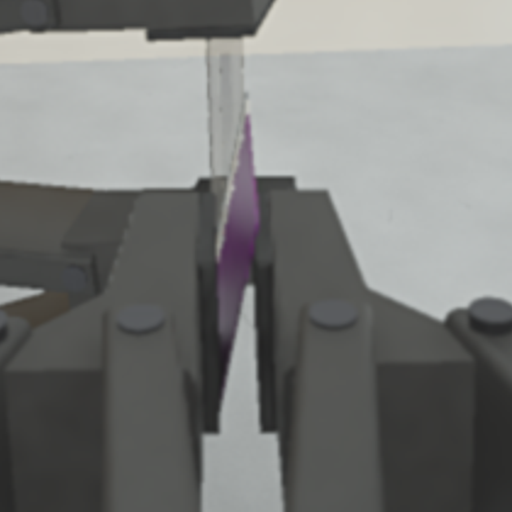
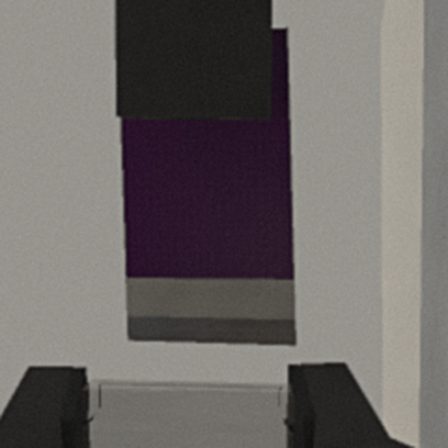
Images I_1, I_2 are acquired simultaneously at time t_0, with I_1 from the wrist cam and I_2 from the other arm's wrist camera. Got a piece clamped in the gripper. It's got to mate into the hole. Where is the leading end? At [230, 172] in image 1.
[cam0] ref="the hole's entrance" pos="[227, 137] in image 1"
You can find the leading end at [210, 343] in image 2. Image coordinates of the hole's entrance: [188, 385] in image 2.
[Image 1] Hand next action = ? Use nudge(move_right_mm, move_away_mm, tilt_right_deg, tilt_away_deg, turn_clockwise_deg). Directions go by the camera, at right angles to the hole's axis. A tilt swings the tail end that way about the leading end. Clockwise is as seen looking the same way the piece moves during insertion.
nudge(-0.4, -3.2, 0, 2, -12)
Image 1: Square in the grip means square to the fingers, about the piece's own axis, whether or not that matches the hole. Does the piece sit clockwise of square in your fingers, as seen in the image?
Yes
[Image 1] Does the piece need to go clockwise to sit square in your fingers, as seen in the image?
No
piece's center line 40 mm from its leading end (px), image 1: [235, 298]
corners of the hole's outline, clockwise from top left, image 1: [219, 53], [230, 53], [234, 217], [224, 217]
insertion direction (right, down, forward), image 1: [0.02, -0.24, 0.97]
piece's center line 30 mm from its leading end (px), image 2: [204, 148]
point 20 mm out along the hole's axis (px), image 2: [189, 256]
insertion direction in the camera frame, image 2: [0.00, 1.00, 0.05]
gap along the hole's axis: 0.7 cm
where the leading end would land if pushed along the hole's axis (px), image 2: [209, 385]
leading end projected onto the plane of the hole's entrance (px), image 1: [230, 155]
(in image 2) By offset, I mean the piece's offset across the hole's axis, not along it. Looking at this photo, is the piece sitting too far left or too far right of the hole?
It's sitting too far right.
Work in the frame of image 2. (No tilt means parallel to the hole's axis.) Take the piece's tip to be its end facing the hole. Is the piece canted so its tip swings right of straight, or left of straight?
Right
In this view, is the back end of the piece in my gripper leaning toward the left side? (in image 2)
Yes
